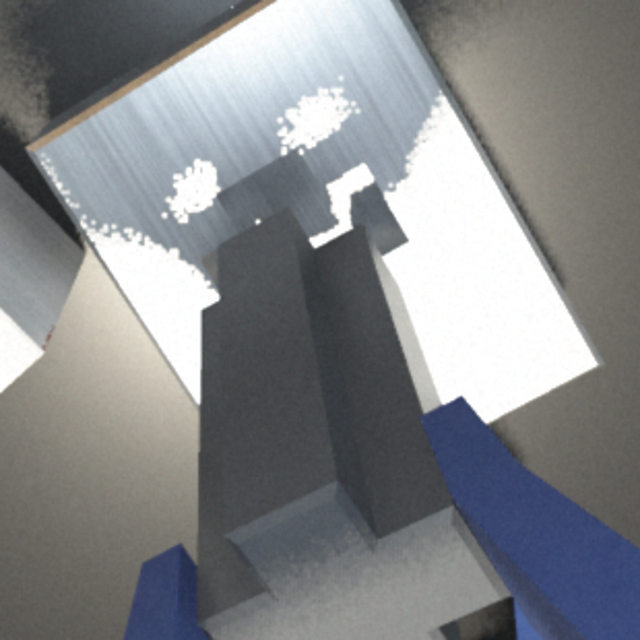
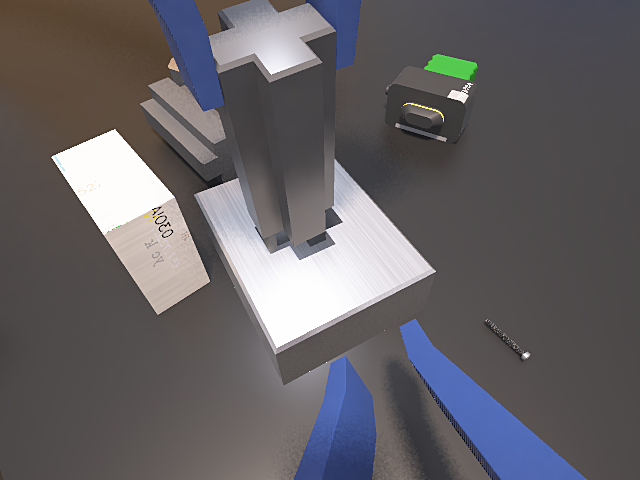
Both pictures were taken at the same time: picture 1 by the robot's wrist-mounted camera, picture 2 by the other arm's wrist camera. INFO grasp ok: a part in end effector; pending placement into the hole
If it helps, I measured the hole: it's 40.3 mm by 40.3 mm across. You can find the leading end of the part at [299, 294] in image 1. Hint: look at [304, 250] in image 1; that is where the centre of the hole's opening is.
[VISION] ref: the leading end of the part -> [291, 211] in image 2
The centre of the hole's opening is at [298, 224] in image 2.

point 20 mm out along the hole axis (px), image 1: [311, 279]
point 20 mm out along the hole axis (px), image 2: [295, 196]
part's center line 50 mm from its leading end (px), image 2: [280, 133]
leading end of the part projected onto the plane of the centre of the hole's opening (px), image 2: [294, 231]
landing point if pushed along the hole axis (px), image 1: [294, 272]
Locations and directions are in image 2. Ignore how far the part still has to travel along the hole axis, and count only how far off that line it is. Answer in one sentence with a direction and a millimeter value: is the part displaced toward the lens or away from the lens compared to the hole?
It is displaced 4.5 mm toward the lens.
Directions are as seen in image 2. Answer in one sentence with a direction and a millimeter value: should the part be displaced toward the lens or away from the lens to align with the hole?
It should be displaced 4.5 mm away from the lens.
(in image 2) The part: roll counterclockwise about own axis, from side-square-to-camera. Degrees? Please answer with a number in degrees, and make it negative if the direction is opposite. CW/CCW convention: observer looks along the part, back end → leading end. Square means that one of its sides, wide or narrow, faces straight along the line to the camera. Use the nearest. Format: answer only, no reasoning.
20
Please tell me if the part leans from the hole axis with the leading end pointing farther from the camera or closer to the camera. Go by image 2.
farther
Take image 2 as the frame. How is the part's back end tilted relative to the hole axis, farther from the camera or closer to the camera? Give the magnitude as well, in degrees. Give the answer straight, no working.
closer, 8 deg
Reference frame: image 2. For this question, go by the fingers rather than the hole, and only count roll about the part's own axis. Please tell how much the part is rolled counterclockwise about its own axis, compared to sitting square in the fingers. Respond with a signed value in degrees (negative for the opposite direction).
0
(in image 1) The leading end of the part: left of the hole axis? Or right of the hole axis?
left
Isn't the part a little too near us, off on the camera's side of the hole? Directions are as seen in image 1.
No
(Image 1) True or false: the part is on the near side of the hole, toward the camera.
False
